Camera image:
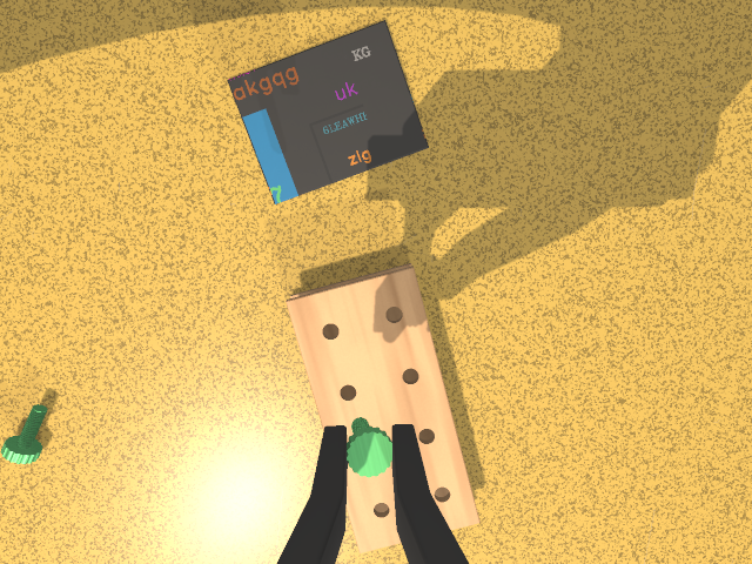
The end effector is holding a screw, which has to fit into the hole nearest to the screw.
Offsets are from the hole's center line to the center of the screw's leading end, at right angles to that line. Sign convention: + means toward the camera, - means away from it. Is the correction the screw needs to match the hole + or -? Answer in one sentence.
The correction is -.
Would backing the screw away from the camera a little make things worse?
No
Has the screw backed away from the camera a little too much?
No
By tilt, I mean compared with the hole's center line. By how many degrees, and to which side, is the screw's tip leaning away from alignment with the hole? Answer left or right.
9 degrees, left
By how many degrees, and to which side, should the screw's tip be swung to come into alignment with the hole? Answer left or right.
9 degrees, right
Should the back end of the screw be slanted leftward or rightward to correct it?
It should be slanted leftward.
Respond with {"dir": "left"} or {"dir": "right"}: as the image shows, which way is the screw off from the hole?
{"dir": "right"}
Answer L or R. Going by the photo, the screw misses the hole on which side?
R
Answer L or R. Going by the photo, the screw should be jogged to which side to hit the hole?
L
